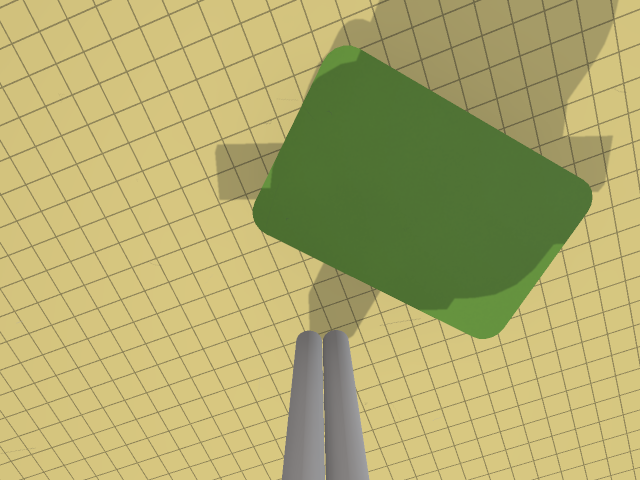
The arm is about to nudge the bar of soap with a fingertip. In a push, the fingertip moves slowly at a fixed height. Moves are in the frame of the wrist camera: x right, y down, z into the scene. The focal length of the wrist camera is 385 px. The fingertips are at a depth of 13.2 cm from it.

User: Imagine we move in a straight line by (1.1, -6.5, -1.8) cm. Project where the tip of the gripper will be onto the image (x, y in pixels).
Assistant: (359, 159)

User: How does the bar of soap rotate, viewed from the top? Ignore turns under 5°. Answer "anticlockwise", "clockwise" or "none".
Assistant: clockwise

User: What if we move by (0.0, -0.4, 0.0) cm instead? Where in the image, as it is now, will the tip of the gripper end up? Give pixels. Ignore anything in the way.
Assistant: (322, 346)

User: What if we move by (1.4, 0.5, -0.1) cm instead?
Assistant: (363, 375)

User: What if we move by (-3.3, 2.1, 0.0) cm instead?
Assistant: (225, 420)

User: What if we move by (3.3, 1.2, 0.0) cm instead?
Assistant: (419, 392)

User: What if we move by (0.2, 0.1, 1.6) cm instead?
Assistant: (328, 348)
